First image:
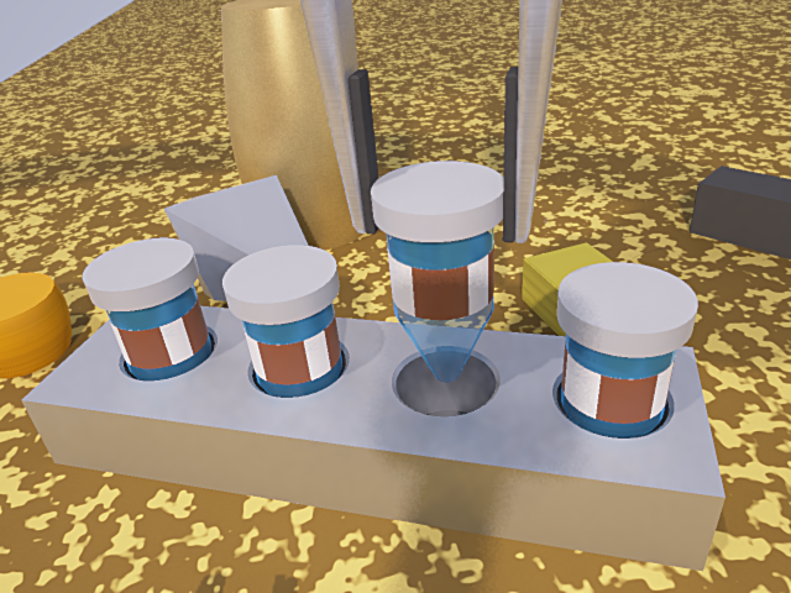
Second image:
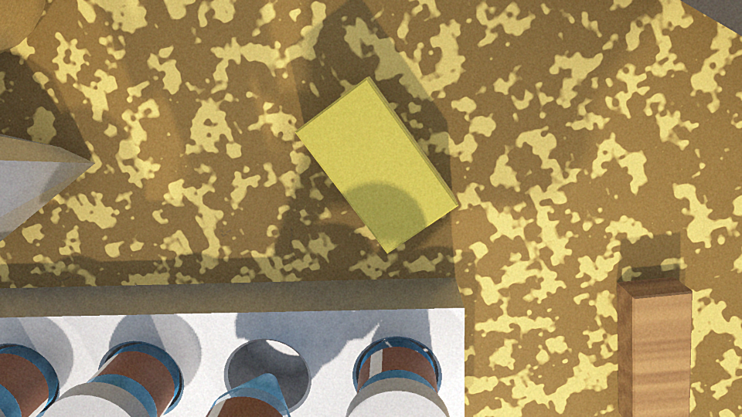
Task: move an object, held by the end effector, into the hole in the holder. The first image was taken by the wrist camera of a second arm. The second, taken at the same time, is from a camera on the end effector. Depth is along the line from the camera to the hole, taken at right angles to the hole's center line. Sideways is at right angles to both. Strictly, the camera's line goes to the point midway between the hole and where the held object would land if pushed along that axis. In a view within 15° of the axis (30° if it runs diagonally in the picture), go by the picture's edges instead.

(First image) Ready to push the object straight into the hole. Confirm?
Yes. It's lined up and straight, so slide it straight in.
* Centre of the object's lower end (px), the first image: (446, 375)
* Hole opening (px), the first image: (445, 378)
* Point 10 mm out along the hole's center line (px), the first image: (443, 347)
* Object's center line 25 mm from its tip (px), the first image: (442, 290)
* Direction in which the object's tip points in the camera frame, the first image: [0.08, 0.84, 0.54]
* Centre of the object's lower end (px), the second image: (268, 381)
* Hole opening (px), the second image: (267, 378)
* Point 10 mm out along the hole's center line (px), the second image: (259, 398)
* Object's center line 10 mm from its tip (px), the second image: (260, 401)
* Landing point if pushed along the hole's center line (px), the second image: (269, 379)
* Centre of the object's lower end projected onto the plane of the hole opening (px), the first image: (447, 379)
